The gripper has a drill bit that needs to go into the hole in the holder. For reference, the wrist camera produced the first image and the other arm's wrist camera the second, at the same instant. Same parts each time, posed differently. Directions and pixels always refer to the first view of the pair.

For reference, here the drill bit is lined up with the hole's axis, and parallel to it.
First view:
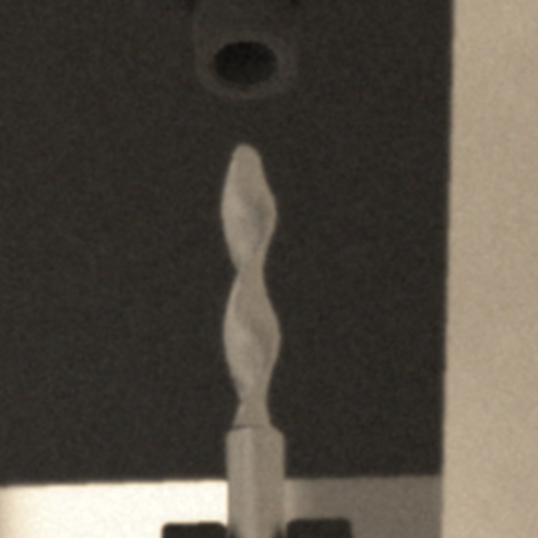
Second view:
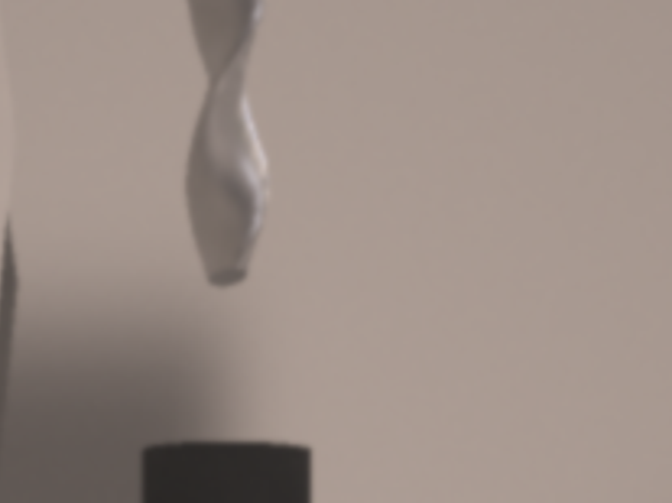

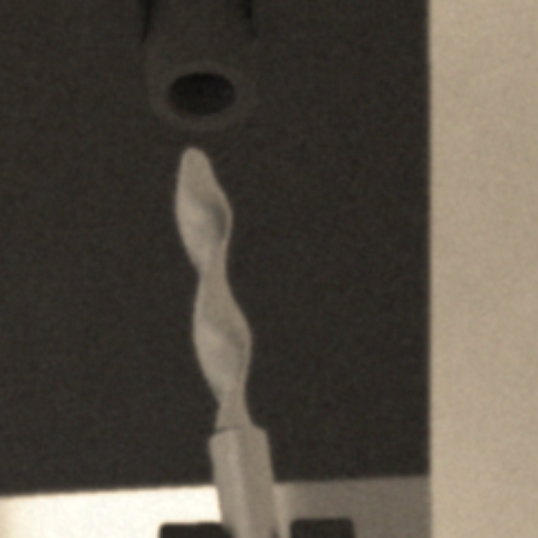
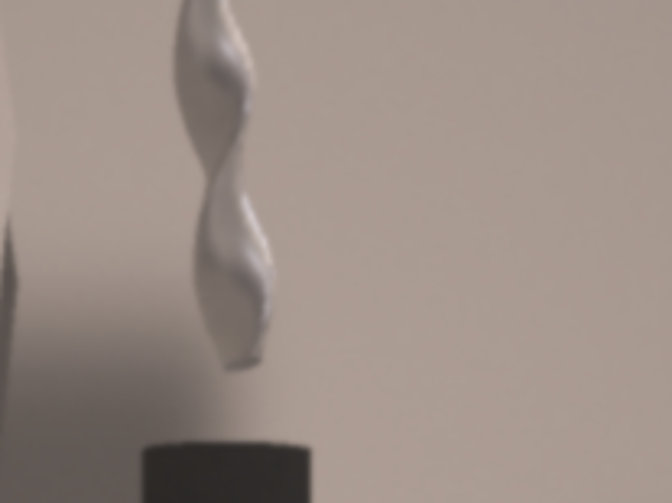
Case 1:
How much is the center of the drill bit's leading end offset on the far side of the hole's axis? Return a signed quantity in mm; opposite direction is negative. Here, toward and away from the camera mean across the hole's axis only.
3.8

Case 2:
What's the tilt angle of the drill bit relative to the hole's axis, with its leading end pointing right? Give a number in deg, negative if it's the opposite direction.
-6
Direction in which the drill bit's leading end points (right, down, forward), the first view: [-0.15, -0.96, 0.25]

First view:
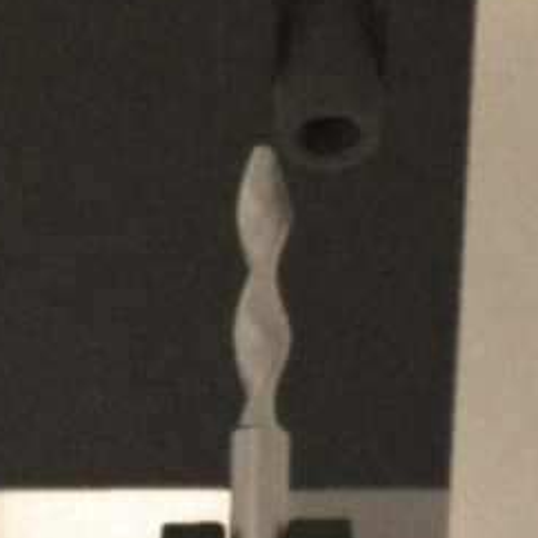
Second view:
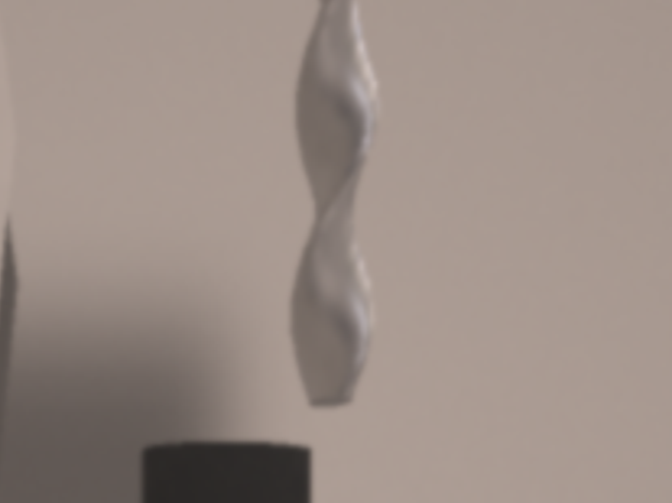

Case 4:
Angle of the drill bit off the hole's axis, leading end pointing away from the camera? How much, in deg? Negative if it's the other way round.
0

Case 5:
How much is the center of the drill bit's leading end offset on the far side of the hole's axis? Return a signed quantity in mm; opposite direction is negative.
-1.3

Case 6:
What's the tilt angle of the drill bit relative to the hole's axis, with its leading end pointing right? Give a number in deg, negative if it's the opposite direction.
1
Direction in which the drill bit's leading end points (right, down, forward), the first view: [0.01, -0.97, 0.26]

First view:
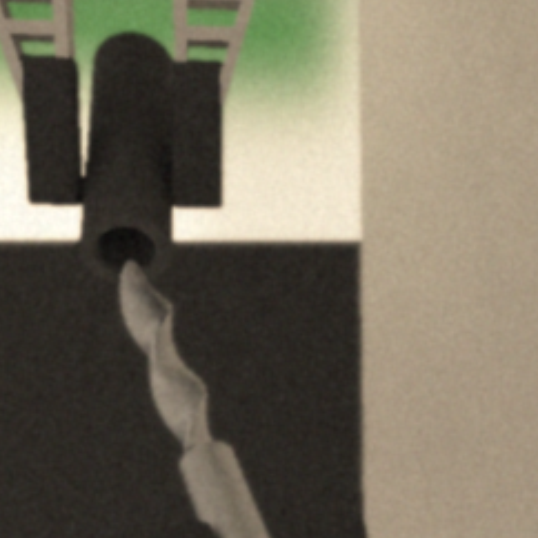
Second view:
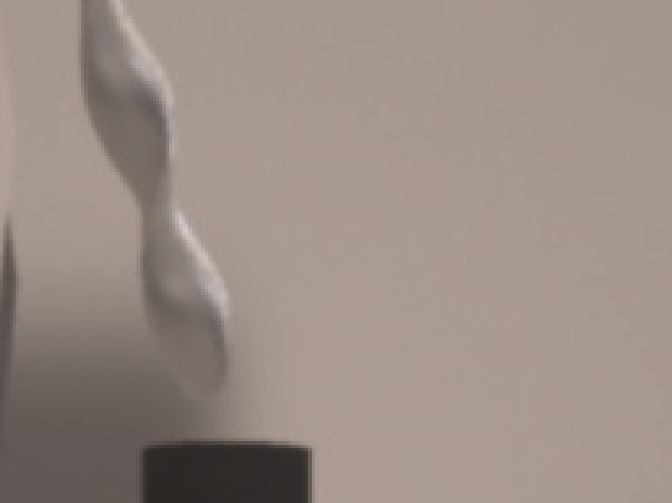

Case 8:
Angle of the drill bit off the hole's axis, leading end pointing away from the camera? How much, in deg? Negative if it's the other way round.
11

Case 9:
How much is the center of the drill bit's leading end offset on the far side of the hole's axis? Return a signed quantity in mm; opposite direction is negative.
0.7

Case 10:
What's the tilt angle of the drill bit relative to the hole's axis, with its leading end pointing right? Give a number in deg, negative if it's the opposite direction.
-15
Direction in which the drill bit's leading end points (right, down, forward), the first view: [-0.33, -0.74, 0.59]
